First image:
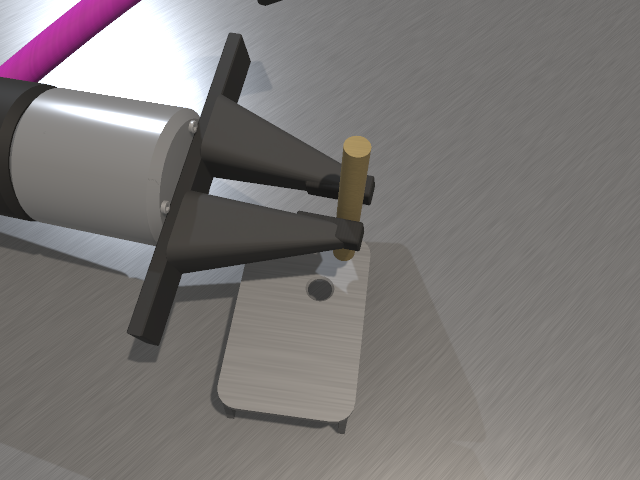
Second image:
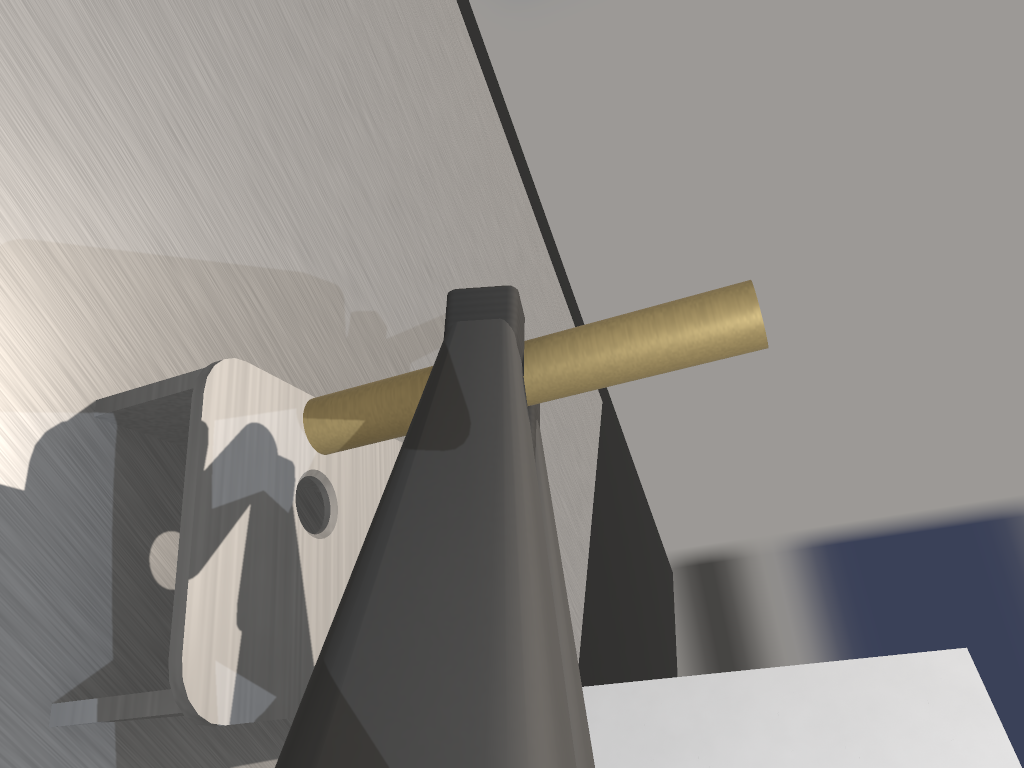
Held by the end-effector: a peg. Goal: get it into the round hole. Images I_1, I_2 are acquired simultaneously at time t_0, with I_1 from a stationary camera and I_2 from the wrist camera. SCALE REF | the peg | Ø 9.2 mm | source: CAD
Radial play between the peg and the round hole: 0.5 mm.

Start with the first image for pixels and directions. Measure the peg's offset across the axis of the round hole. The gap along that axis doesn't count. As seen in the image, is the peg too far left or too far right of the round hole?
Too far right
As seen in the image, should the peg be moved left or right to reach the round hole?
Left
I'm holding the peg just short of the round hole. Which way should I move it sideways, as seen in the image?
Left.
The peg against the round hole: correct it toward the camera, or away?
toward the camera
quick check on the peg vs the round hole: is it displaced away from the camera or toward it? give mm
away from the camera, 12.8 mm
